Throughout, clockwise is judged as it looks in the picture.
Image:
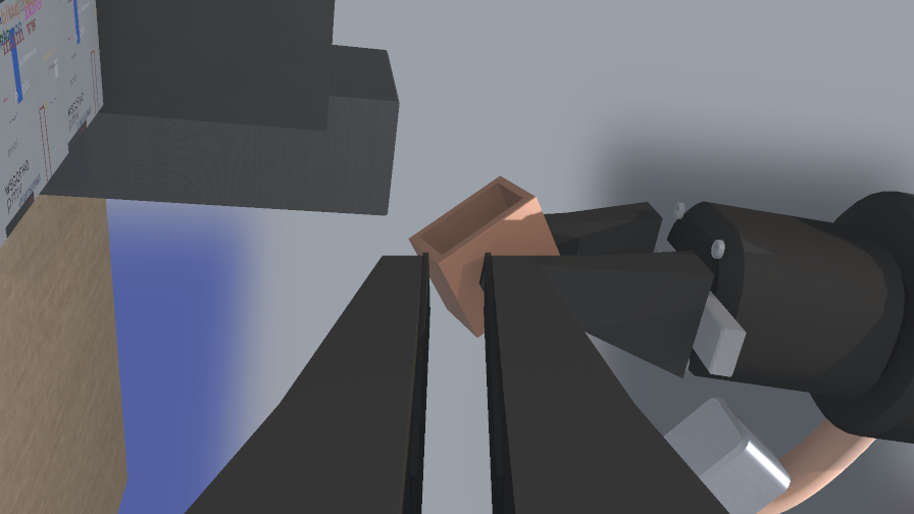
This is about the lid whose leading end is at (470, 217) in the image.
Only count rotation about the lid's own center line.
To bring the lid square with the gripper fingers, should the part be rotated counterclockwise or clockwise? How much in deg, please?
clockwise, 21.5°

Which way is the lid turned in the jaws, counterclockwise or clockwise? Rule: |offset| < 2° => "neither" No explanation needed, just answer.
counterclockwise

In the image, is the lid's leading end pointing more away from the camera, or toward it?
toward
